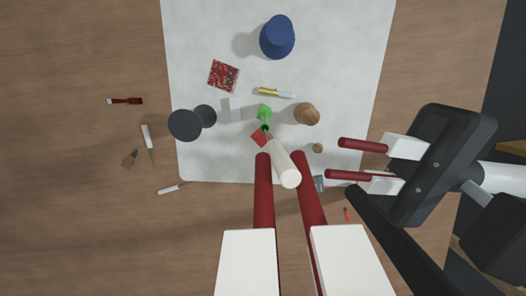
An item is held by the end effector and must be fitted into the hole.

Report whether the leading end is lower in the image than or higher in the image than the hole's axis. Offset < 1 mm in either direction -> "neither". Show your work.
Leading end at (264, 129), hole at (264, 128)
Gap along the axis ≈ 23.1 mm
Pushed straight in, it lands at (264, 125)
Its miss has a component of 2.8 px up in the image
Scale that way ≈ 0.82 px/mm
Offset = 2.8 / 0.82 = 3.4 mm
Final answer: Higher
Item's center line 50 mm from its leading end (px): (272, 144)
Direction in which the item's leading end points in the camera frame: [-0.12, -0.34, 0.93]
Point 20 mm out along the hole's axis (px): (264, 132)
